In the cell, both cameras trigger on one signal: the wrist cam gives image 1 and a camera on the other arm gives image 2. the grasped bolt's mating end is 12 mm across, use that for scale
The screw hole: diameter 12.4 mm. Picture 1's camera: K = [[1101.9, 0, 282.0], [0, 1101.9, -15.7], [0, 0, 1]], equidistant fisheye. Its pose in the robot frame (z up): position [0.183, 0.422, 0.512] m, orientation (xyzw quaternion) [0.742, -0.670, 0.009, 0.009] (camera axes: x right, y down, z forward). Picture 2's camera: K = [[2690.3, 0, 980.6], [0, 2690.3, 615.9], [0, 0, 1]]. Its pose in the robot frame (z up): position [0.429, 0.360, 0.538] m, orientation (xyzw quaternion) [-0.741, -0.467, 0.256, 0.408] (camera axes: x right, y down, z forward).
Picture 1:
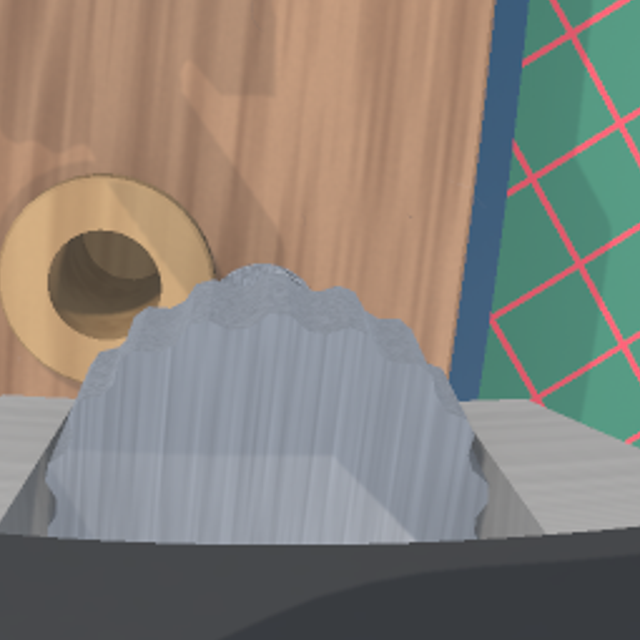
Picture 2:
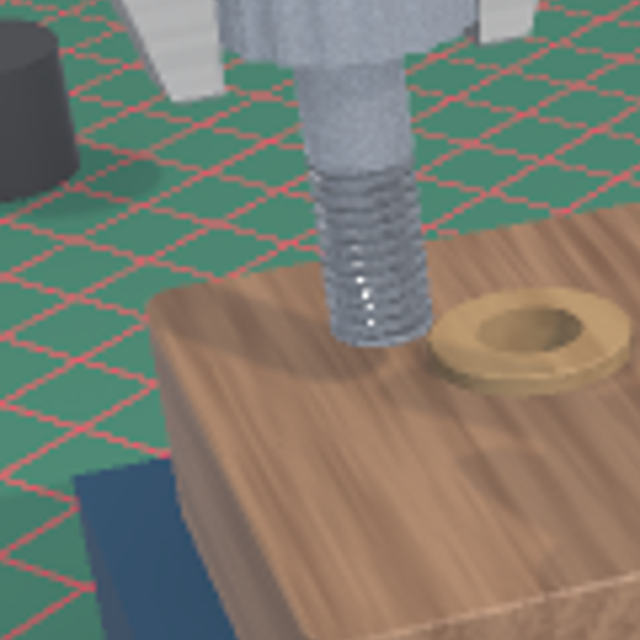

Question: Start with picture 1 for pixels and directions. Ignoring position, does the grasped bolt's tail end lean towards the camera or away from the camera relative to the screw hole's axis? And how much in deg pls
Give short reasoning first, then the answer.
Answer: Leading end at (262,315)
30 mm back along its center line: (264,427)
If it were straight, that would be at (264,427)
The difference has a component of 0.0 px away from the camera
At about 11.64 px/mm, that's 0.0 / 11.64 = 0.0 mm
Its tail end leans asin(0.0 / 30) = 0° that way
So: 0 deg
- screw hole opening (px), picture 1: (104,285)
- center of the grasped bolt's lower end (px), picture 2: (382,326)
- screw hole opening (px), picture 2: (529,330)
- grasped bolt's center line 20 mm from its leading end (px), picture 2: (361,162)
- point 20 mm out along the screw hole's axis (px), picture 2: (514,170)
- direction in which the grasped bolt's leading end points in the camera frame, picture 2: [0.00, 0.84, 0.53]
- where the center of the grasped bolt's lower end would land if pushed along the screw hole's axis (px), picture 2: (386,357)
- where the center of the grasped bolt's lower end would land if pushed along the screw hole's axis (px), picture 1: (261,304)
